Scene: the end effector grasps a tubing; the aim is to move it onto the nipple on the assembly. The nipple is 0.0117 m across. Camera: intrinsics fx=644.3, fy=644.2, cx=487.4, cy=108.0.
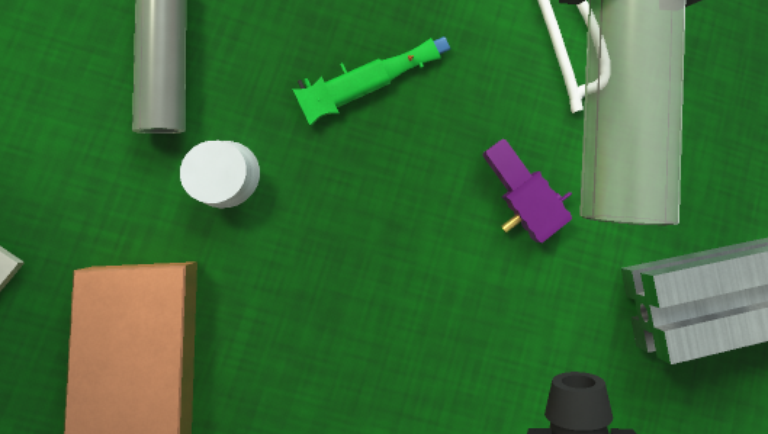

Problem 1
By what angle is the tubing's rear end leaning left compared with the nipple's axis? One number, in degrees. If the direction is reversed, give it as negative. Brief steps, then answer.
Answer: Leading end at (628, 220)
30 mm back along its center line: (635, 43)
If it were straight, that would be at (627, 42)
The difference has a component of 7.8 px right
At about 6.0 px/mm, that's 7.8 / 6.0 = 1.3 mm
Its rear end leans asin(1.3 / 30) = 2° that way, so its leading end points left
Answer: -2
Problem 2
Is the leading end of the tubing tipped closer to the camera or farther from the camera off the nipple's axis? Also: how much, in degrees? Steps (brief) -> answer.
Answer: Leading end at (628, 220)
30 mm back along its center line: (635, 43)
If it were straight, that would be at (627, 42)
The difference has a component of 1.4 px farther from the camera
At about 0.85 px/mm, that's 1.4 / 0.85 = 1.6 mm
Its rear end leans asin(1.6 / 30) = 3° that way, so its leading end points closer to the camera
Answer: Closer, 3 deg
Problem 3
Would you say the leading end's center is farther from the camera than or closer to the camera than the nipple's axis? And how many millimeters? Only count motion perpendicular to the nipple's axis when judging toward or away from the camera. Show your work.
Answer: Leading end at (628, 220), nipple at (578, 381)
Gap along the axis ≈ 28.3 mm
Pushed straight on, it lands at (629, 391)
Its miss has a component of 6.2 px closer to the camera
Scale that way ≈ 2.28 px/mm
Offset = 6.2 / 2.28 = 2.7 mm
Answer: Closer, 2.7 mm
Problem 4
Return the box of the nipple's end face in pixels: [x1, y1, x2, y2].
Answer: [552, 371, 605, 392]
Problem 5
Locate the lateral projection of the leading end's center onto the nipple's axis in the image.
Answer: (577, 216)
